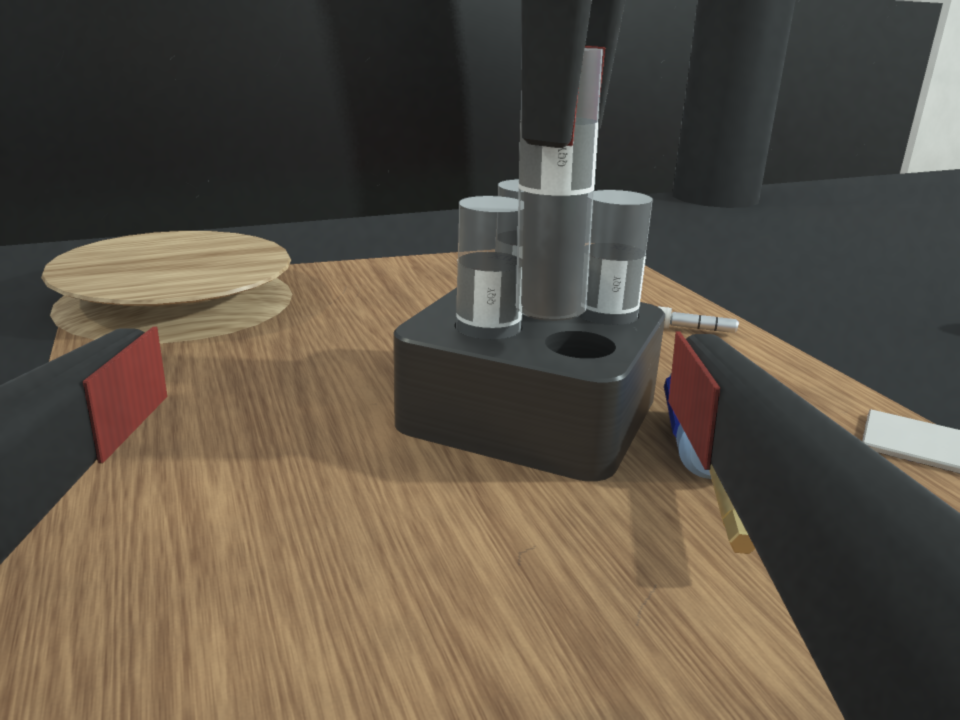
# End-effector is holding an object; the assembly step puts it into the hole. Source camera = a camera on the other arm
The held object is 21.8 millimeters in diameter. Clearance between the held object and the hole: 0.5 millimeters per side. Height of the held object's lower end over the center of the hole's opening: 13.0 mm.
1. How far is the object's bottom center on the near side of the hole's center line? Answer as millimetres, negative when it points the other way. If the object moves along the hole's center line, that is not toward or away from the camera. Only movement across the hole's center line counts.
6
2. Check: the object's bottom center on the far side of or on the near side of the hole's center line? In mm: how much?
6 mm to the near side
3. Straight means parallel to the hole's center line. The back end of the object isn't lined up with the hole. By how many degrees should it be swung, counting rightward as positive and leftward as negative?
+2°
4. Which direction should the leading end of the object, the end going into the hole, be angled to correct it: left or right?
left
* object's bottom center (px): (550, 309)
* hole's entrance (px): (580, 344)
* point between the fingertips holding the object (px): (562, 138)
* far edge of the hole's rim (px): (580, 331)
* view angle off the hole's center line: 67°
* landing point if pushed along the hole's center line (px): (547, 348)
